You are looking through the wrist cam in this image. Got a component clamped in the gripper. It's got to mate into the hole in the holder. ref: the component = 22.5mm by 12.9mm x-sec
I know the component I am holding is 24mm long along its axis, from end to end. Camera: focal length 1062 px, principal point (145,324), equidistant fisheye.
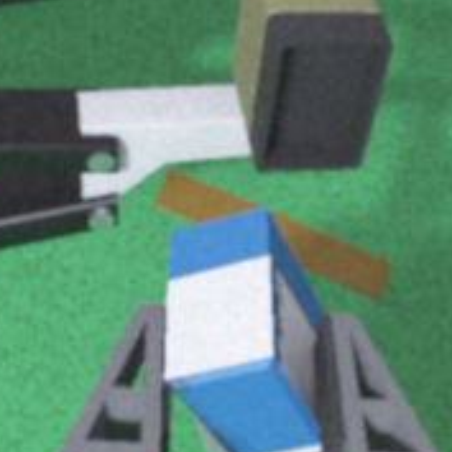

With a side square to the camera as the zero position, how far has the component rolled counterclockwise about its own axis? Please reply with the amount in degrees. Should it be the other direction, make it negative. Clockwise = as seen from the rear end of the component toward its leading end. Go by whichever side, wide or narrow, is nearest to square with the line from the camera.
20
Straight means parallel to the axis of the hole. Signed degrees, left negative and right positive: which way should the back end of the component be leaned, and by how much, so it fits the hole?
+8°
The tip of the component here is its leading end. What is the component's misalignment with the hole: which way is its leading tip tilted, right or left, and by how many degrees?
Right, 8 degrees
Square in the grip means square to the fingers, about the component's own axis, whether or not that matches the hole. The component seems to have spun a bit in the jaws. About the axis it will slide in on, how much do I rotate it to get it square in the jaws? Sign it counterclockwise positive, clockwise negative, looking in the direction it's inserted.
-28°
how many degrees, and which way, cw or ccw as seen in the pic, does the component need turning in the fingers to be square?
28° cw
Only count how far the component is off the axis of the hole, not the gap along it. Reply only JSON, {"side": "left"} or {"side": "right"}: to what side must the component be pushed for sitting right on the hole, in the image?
{"side": "right"}
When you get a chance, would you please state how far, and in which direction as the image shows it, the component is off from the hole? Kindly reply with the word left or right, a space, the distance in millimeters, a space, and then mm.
left 15 mm
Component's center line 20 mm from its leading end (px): (253,396)
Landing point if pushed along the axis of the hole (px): (219,120)
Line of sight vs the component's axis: 51°
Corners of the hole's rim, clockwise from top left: (283,47), (386,46), (354,164), (262,168)
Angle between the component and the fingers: 7°
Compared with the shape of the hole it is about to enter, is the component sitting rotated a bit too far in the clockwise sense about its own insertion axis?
No
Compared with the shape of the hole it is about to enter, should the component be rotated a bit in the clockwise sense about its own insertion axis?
Yes
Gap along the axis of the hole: 28 mm
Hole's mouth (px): (321,109)
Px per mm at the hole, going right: 6.6
